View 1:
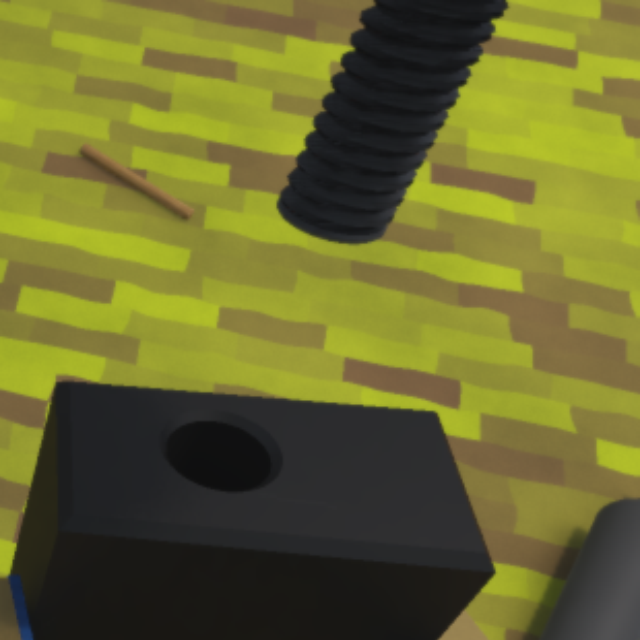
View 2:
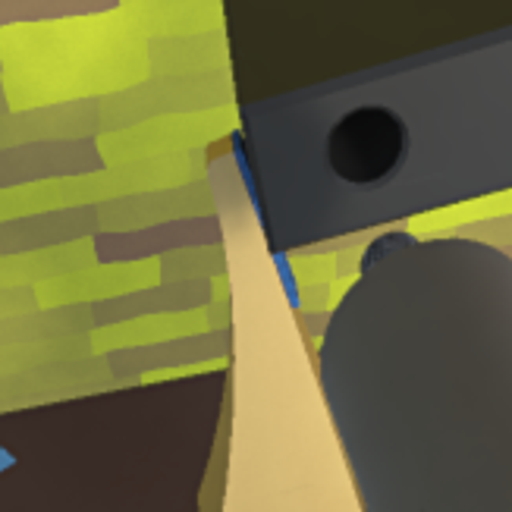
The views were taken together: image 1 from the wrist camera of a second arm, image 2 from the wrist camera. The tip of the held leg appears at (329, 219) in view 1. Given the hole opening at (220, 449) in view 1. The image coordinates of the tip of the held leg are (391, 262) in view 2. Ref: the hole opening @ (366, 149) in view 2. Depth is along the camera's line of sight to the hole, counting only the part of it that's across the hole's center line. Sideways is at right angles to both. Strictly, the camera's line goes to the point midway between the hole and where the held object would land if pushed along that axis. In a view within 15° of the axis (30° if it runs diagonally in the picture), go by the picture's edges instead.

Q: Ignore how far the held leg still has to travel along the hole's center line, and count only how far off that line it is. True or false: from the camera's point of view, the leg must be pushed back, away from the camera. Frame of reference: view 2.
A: False

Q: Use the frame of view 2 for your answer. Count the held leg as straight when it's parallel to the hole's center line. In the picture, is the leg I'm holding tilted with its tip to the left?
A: Yes

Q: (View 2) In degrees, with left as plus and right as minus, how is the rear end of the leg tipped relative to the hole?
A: -5°

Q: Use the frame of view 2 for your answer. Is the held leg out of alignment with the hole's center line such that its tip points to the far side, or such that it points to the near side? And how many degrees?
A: Far side, 5°

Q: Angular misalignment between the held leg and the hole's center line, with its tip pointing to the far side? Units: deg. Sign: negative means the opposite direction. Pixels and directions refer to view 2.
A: 5
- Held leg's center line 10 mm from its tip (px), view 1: (402, 70)
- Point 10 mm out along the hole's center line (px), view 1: (259, 362)
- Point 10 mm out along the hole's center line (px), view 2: (375, 190)
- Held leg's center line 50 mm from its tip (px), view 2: (491, 491)
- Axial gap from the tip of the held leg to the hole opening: 23.9 mm
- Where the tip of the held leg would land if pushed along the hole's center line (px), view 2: (366, 160)
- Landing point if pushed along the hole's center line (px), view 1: (221, 460)
